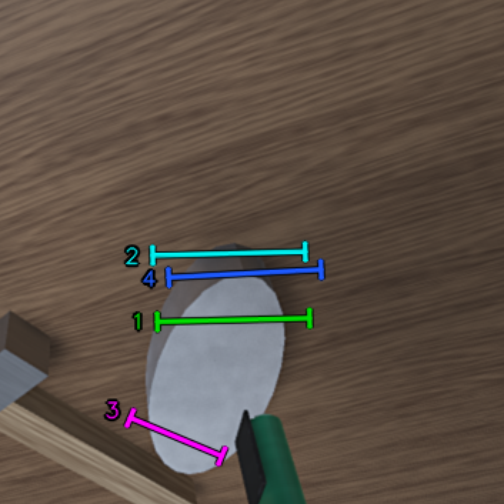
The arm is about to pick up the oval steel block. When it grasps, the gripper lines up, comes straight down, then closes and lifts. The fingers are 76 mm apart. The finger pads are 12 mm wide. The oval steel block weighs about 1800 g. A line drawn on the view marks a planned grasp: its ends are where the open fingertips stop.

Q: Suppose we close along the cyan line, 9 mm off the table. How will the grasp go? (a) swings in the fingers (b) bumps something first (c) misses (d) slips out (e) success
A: d
